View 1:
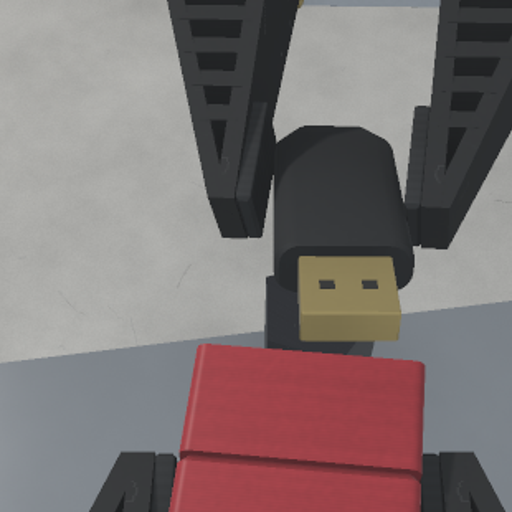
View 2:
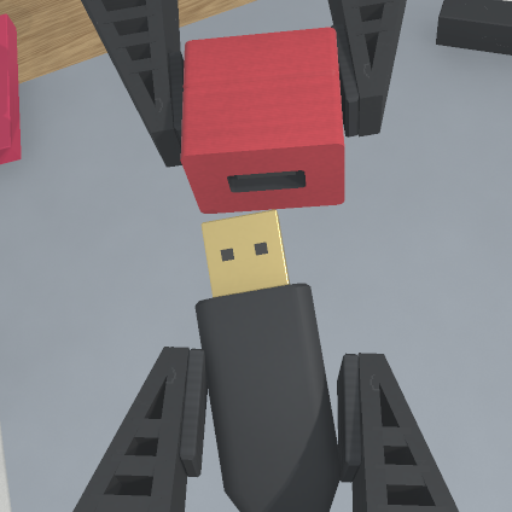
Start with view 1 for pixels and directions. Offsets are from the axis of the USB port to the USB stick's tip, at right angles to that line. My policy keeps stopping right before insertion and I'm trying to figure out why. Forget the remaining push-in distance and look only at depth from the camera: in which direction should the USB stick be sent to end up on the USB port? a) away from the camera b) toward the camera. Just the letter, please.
a
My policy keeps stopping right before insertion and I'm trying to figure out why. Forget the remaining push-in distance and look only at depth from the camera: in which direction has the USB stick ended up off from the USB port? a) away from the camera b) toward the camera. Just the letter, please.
b
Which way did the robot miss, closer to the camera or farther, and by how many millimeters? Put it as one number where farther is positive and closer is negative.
-2.4 mm
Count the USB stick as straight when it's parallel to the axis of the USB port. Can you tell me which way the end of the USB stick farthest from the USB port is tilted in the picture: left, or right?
Left
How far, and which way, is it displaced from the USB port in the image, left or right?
4.1 mm right
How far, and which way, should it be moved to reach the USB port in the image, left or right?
4.1 mm left
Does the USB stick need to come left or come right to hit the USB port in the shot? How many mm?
Left, 4.1 mm
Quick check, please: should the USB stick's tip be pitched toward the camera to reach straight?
No
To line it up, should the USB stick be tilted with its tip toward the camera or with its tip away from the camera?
Tilt it 19° with its tip away from the camera.
